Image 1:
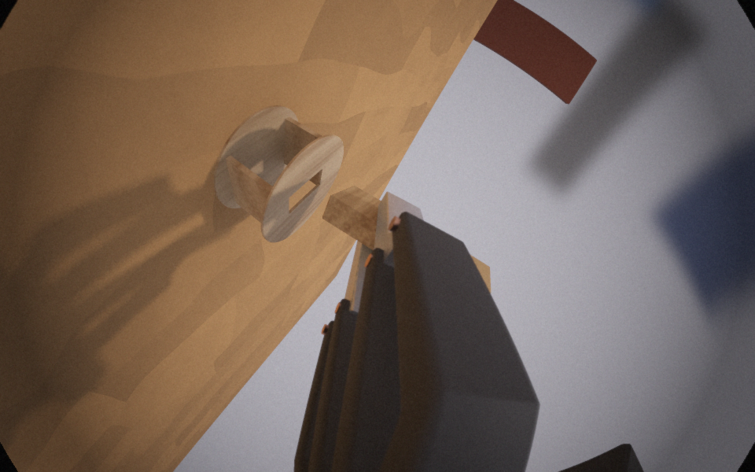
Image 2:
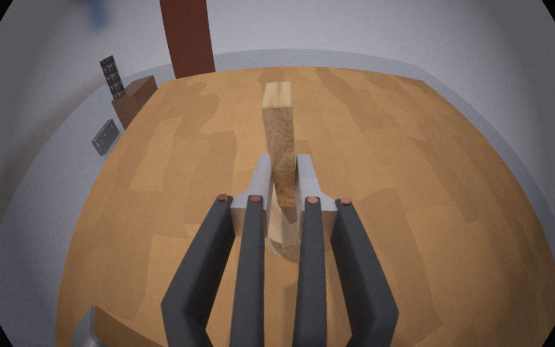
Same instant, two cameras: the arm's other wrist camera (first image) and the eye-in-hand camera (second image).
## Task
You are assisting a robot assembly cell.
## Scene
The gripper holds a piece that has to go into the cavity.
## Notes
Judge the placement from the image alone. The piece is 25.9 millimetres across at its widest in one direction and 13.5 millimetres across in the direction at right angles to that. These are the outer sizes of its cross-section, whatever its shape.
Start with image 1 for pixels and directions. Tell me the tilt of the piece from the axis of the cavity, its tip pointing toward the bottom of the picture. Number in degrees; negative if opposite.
+3
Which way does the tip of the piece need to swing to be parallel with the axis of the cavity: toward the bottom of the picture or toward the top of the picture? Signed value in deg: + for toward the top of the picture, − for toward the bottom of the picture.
+3
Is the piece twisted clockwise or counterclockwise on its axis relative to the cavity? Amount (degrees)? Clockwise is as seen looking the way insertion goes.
clockwise, 28°
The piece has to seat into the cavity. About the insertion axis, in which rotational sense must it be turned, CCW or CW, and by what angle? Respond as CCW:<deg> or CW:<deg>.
CCW:28
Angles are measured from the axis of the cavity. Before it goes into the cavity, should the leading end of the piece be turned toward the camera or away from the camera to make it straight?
toward
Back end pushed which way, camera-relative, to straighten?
Away from the camera.
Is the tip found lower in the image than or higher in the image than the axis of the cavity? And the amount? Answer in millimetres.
higher, 5.6 mm
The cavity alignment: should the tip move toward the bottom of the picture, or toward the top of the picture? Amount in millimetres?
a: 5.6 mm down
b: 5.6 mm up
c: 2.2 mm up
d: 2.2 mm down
a
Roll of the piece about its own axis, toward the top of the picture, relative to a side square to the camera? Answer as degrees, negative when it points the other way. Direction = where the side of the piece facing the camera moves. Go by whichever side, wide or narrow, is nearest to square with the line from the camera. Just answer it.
-26
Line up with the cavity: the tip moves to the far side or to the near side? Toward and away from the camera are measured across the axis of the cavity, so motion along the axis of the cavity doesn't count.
near side
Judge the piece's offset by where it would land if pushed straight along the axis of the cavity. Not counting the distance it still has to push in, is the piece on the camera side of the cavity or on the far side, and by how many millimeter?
On the far side, 3.1 mm.
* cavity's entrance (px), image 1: [305, 191]
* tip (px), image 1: [338, 200]
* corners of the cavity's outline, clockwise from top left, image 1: [288, 198], [322, 168], [319, 185], [288, 214]
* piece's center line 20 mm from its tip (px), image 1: [370, 219]
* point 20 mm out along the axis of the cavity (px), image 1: [335, 211]
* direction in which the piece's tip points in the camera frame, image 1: [-0.85, -0.52, 0.14]
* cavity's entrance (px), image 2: [290, 209]
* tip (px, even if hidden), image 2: [287, 193]
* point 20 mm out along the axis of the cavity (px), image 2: [291, 196]
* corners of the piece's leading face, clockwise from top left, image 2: [280, 181], [294, 180], [294, 206], [279, 206]
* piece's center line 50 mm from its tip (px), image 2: [283, 147]
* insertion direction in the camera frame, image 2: [0.00, 0.66, 0.75]
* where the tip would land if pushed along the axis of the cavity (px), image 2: [286, 204]
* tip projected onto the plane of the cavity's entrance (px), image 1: [313, 183]
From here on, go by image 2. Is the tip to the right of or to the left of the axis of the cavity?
left
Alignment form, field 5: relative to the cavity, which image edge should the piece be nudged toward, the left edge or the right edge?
Right edge
